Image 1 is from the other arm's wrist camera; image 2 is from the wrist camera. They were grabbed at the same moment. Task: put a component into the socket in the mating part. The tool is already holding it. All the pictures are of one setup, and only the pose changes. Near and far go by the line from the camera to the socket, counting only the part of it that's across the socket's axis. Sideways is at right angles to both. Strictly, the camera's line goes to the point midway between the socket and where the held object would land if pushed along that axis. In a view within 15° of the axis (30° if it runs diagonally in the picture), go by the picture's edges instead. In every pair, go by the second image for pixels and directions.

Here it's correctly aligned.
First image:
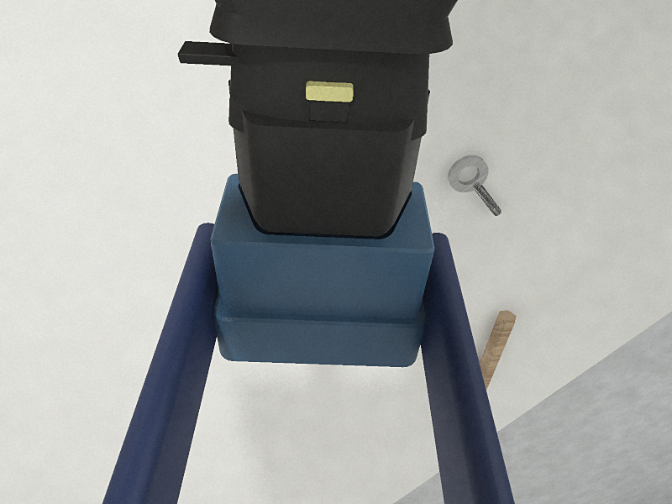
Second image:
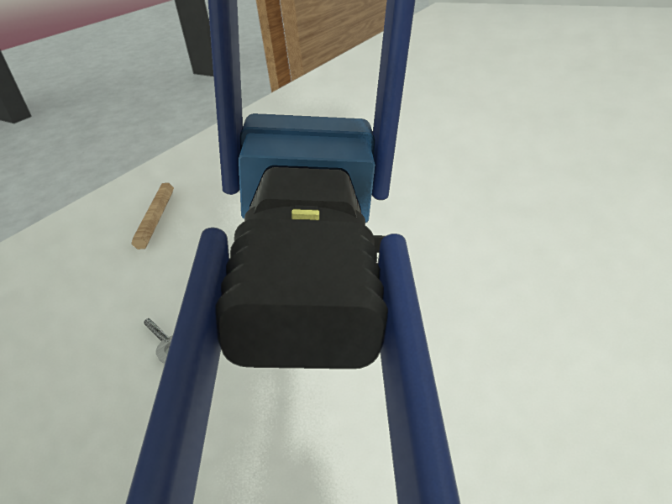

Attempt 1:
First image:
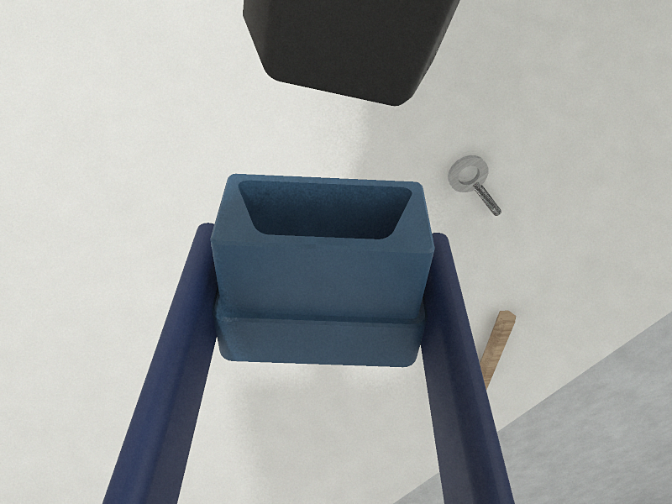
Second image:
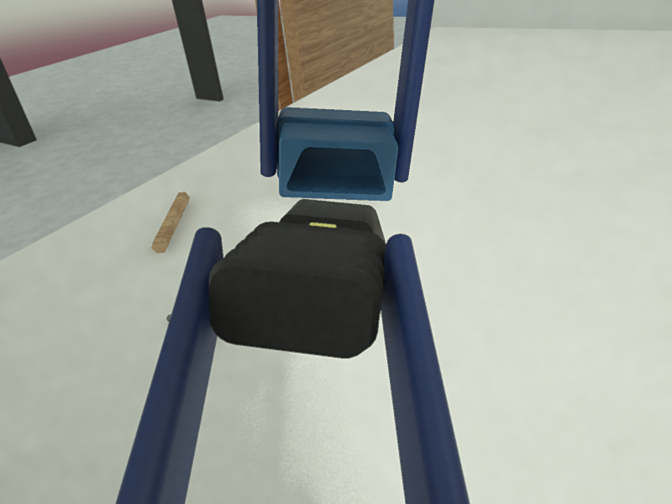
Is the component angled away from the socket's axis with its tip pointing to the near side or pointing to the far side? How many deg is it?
13.1° to the far side
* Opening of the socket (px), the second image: (337, 171)
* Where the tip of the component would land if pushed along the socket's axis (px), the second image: (332, 194)
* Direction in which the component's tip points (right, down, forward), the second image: [0.13, -0.30, 0.94]
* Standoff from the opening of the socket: 18.7 mm

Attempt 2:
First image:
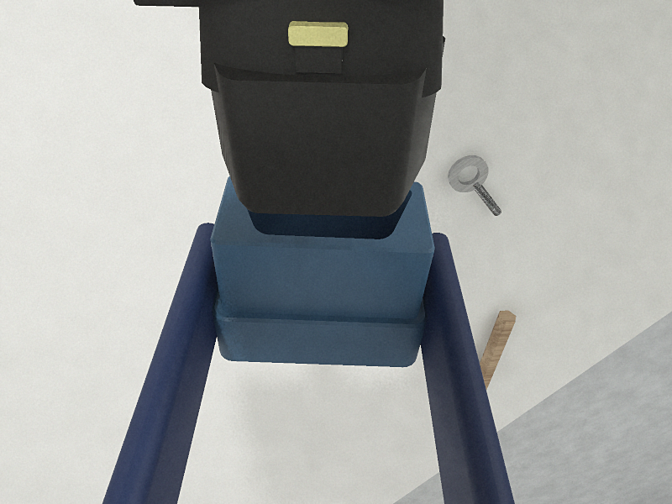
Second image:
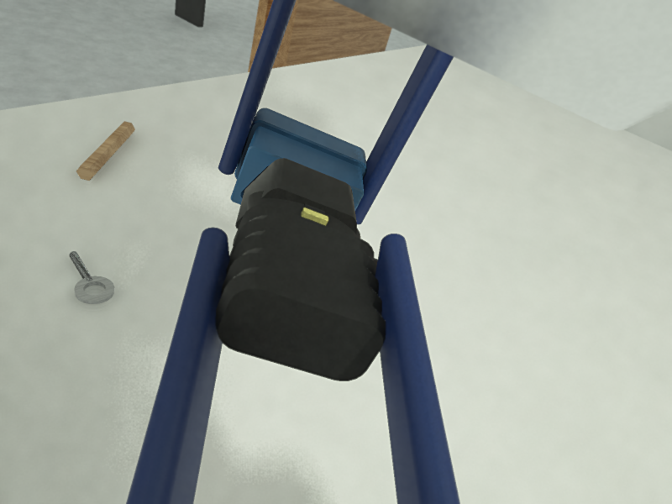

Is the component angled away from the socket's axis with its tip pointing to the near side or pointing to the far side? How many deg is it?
0.9° to the far side
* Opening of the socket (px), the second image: (296, 196)
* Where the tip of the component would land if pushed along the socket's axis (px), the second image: (308, 175)
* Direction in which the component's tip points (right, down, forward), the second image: [-0.04, -0.54, 0.84]
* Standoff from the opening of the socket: 9.2 mm

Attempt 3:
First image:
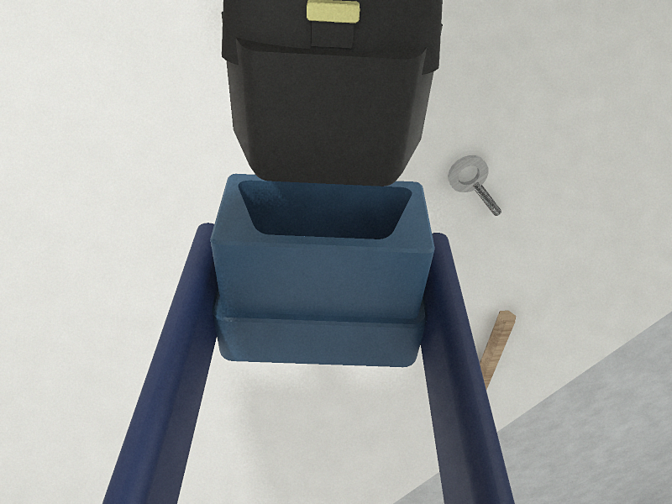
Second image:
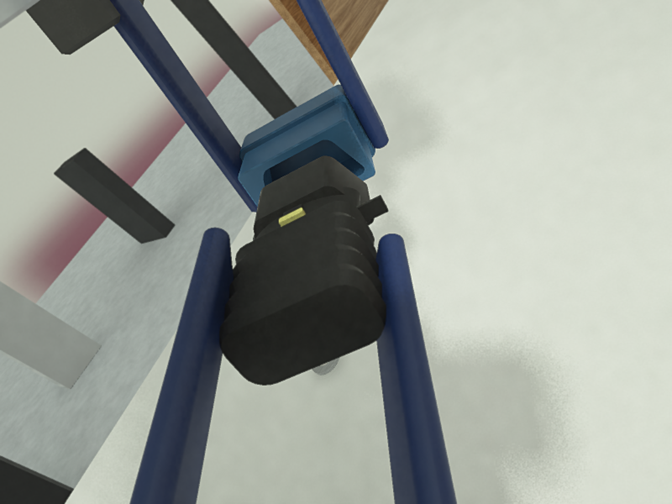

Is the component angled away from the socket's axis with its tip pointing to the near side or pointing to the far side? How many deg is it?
0.2° to the near side
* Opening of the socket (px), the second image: (306, 176)
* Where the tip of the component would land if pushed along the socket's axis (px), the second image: (306, 176)
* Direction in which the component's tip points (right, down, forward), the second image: [-0.04, -0.54, 0.84]
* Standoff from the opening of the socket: 8.7 mm

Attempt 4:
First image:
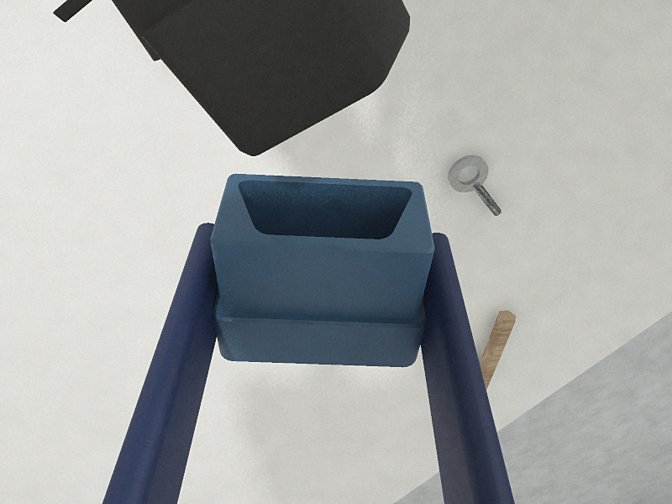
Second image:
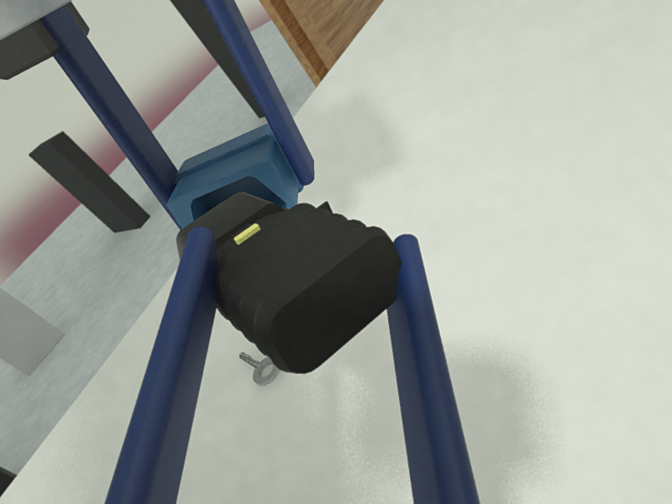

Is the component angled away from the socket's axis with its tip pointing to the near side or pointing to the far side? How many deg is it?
25.5° to the far side
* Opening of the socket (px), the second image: (232, 207)
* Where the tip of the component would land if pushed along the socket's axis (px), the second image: (232, 196)
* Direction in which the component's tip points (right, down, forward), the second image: [-0.55, -0.25, 0.80]
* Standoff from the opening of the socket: 18.5 mm
